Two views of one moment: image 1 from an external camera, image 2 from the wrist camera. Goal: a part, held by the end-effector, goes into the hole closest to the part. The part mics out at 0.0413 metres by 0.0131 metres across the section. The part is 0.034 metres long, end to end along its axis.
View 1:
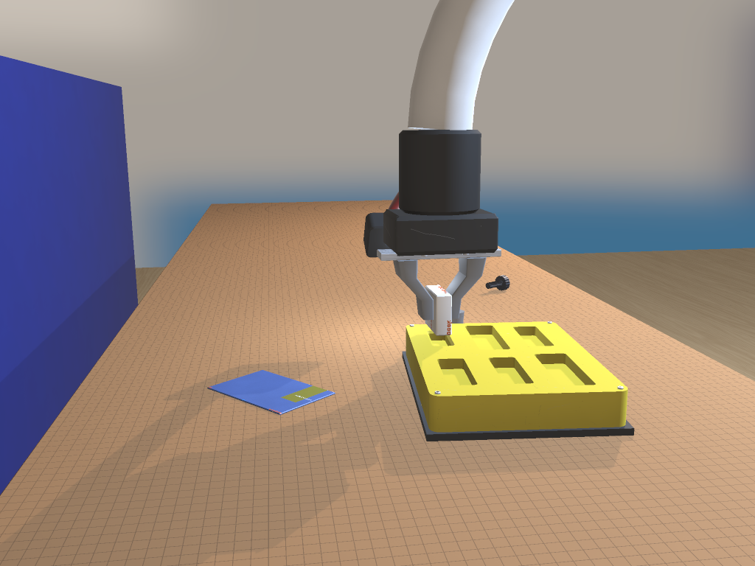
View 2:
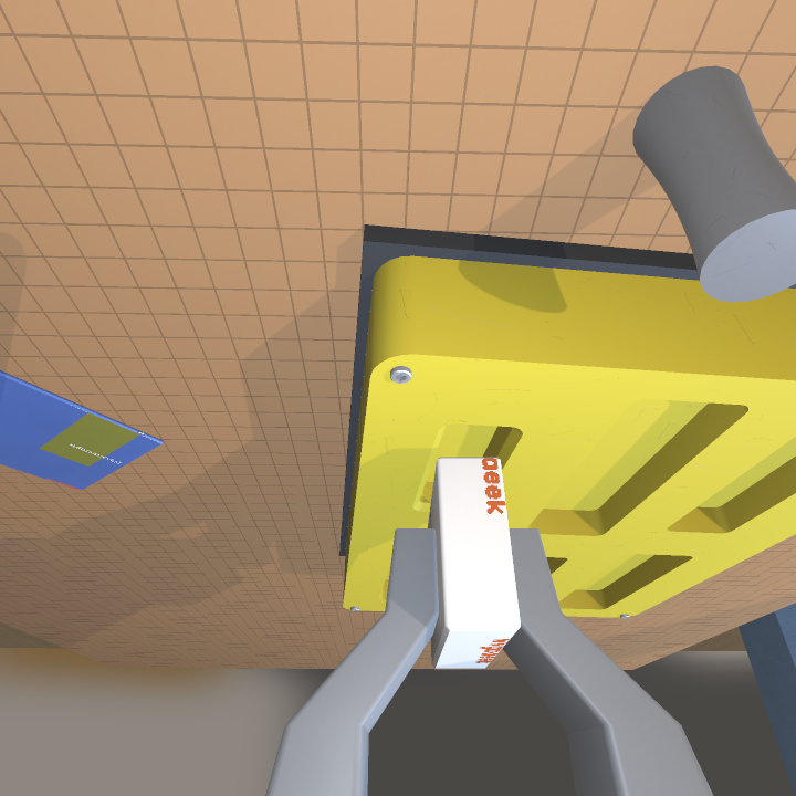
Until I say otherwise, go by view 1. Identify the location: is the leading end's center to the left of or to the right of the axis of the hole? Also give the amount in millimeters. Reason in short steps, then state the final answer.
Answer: Leading end at x=437, y=329, hole at x=439, y=337
Gap along the axis ≈ 7.0 mm
Pushed straight in, it lands at x=437, y=337
Its miss has a component of 2.2 px to the left
Scale that way ≈ 1.19 px/mm
Offset = 2.2 / 1.19 = 1.8 mm
Answer: 1.8 mm left
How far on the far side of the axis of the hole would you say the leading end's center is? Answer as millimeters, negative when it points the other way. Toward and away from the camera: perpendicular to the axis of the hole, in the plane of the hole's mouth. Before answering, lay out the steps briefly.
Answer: View 1: leading end at x=437, y=329, hole at x=439, y=337
View 2: leading end at x=458, y=497, hole at x=461, y=475
Let g be the gap along the axis, d the offset away from view 1's camera, and s the offset to the right in view 1
s ≈ -1.8 mm
In view 1 it looks 7.4 mm out along the axis: 0.96 g + 0.28 d = 7.4
In view 2 it looks 5.1 mm out along the axis: 0.9 g - 0.41 d + 0.17 s = 5.1
Solving: g = 7.0 mm, d = 2.3 mm
Answer: 2.3
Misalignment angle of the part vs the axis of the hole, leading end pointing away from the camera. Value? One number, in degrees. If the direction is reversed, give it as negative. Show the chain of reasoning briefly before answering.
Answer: If it were straight, the part would be seen about 75° from end-on
It's seen about 75° from end-on
Its back end leans 75 - 75 = 0°
Answer: 0
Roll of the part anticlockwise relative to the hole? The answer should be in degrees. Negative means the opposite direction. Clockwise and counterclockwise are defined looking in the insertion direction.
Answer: 6
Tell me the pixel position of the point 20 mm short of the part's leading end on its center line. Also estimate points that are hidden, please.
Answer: x=438, y=306
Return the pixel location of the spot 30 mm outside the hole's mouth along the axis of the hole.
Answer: x=440, y=303
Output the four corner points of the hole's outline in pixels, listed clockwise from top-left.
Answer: x=428, y=331, x=445, y=330, x=452, y=345, x=434, y=345
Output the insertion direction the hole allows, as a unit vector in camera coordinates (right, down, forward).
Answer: [0.01, 0.98, 0.21]
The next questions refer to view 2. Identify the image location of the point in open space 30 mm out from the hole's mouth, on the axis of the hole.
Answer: x=470, y=600
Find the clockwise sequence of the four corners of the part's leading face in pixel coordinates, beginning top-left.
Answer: x=440, y=456, x=496, y=456, x=473, y=528, x=429, y=528
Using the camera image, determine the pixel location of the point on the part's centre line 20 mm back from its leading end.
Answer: x=465, y=583
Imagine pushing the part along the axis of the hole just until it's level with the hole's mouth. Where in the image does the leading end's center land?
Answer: x=456, y=470
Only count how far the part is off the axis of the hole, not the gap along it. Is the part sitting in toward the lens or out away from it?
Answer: in
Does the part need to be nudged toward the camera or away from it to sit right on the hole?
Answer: Away from it
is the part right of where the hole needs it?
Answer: no
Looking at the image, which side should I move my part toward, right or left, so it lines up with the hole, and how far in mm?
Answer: Right, 0.9 mm
